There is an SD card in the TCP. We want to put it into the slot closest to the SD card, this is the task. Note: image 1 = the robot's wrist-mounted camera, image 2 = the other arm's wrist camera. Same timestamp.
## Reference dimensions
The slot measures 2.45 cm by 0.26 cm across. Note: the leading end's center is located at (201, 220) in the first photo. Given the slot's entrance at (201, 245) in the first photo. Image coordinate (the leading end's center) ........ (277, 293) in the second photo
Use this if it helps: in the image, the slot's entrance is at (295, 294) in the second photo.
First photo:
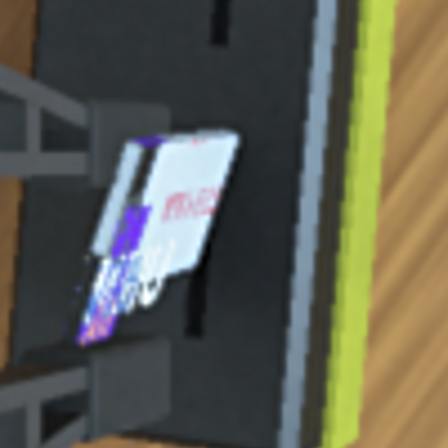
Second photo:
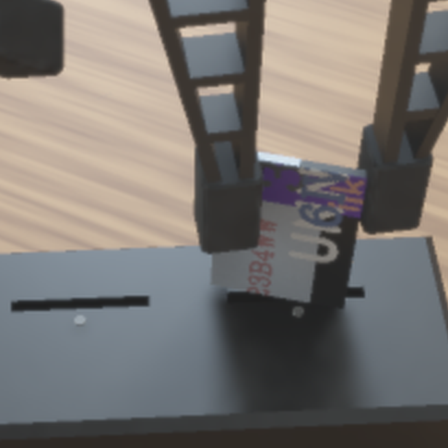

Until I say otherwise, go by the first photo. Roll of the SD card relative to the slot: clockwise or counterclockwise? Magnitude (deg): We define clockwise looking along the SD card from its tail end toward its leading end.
15° clockwise

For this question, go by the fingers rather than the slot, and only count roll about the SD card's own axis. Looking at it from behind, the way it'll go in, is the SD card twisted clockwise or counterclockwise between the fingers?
clockwise

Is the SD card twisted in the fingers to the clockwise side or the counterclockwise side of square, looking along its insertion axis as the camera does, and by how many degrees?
the clockwise side, 21 degrees

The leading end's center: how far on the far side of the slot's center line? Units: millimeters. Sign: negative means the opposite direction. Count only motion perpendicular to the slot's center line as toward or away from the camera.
-0.8

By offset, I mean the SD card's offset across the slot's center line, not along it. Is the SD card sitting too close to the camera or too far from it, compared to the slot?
Too close
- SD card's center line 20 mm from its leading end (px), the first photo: (143, 235)
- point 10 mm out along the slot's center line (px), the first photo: (173, 250)
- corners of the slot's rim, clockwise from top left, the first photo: (199, 150), (218, 152), (202, 339), (183, 337)
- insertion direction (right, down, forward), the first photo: [0.27, 0.01, 0.96]
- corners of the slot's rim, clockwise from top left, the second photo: (226, 292), (363, 286), (365, 297), (227, 303)
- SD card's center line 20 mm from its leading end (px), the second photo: (287, 214)
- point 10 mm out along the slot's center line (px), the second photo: (298, 256)
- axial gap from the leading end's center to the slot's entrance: 0.6 mm
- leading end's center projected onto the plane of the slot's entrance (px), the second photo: (277, 295)
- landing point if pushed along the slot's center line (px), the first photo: (203, 220)

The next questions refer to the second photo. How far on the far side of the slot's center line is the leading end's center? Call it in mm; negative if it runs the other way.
-0.5
